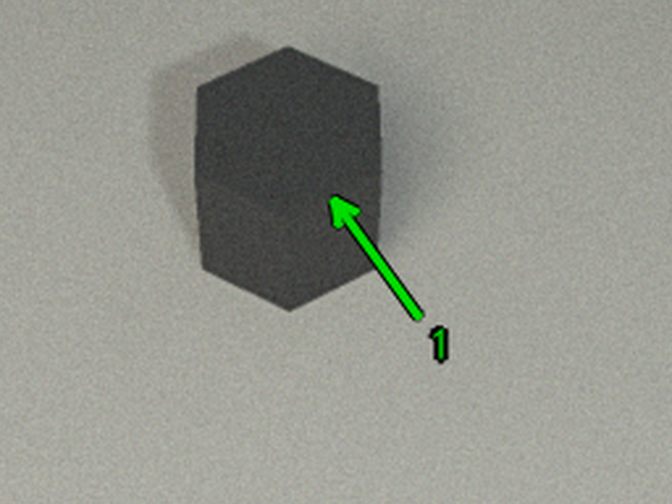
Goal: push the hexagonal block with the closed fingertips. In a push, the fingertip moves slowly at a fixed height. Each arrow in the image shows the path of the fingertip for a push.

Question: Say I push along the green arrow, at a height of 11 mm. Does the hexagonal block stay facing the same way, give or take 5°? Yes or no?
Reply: No
